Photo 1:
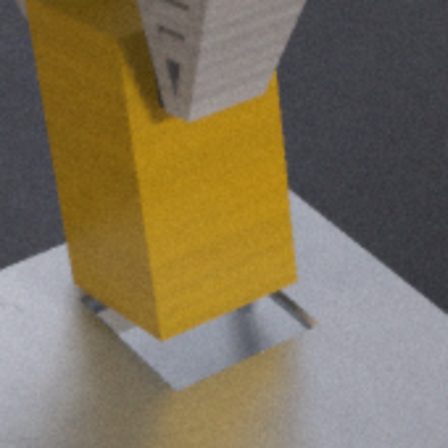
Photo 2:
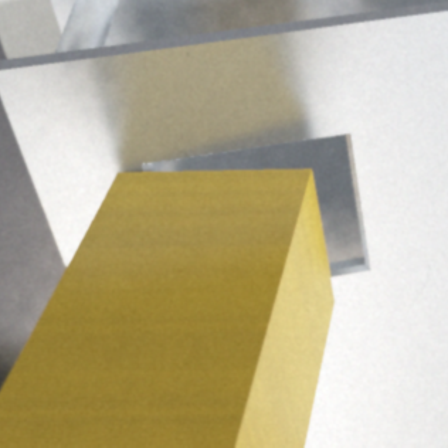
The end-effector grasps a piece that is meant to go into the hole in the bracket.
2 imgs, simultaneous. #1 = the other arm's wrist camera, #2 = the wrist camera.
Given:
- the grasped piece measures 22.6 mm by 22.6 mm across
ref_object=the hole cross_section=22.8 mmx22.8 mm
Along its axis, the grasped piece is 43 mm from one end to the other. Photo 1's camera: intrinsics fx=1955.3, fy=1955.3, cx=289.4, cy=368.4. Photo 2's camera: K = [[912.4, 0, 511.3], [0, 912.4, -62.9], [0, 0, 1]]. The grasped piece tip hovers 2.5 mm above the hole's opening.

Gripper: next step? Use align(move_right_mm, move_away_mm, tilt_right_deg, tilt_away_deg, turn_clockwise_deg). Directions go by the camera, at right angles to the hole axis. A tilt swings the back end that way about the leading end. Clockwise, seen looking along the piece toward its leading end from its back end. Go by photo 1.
align(1.9, -3.3, 6, -10, 0)
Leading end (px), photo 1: [184, 282]
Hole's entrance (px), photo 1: [198, 311]
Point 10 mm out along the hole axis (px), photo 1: [197, 254]
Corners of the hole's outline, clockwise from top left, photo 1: [84, 299], [217, 241], [313, 323], [177, 387]
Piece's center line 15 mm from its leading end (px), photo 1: [171, 186]
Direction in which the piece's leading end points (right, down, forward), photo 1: [0.09, 0.85, 0.52]
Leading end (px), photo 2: [231, 240]
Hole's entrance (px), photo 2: [264, 221]
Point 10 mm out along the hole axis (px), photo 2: [261, 285]
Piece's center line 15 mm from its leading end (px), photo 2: [193, 348]
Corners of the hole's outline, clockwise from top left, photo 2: [148, 167], [346, 137], [365, 268], [188, 299]
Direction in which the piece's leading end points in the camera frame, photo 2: [0.00, -0.49, 0.87]
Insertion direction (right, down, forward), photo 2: [-0.19, -0.48, 0.85]
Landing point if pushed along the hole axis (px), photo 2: [232, 224]
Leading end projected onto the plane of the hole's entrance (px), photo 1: [184, 296]
